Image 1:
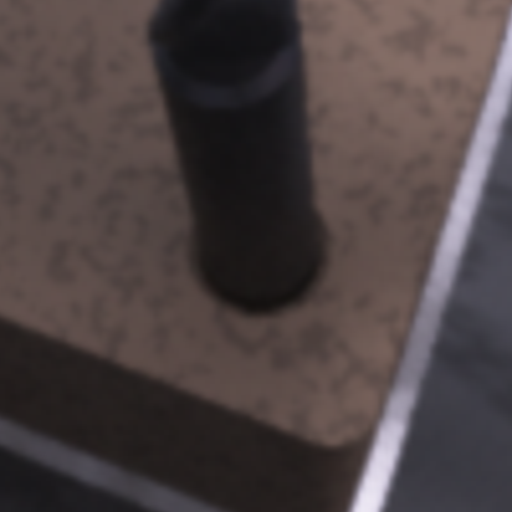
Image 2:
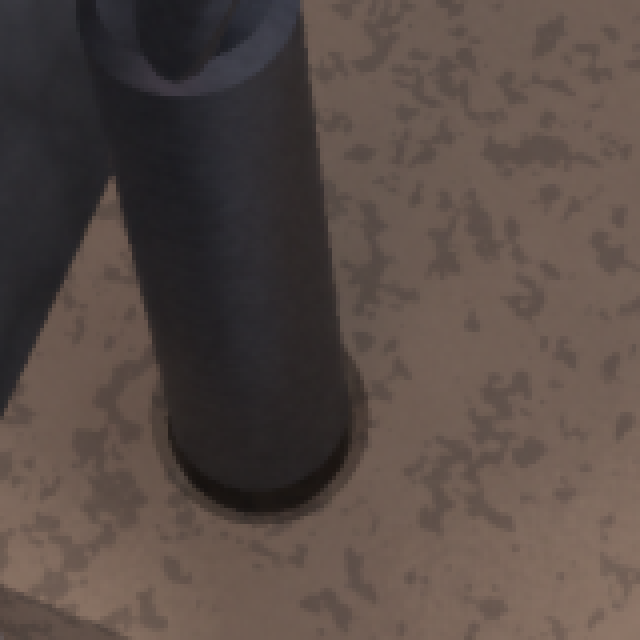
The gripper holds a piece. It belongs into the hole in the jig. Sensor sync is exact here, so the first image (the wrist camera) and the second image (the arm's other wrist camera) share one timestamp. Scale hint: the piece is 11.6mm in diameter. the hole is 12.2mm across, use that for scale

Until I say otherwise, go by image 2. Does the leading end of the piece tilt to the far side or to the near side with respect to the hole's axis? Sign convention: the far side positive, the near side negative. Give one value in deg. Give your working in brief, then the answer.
If it were straight, the piece would be seen about 21° from end-on
It's seen about 26° from end-on
Its back end leans 26 - 21 = 5° to the far side, so its leading end points to the near side
Answer: -5
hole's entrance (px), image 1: (258,247)
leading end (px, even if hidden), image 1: (259,244)
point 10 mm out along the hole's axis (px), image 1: (261,204)
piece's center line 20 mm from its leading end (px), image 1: (246,166)
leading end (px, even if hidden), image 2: (260,410)
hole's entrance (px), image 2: (259,413)
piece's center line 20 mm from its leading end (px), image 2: (232,252)
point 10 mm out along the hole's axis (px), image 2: (256,350)
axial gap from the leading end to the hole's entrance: 0.6 mm
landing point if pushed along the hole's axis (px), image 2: (260,414)
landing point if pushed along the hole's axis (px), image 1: (259,247)
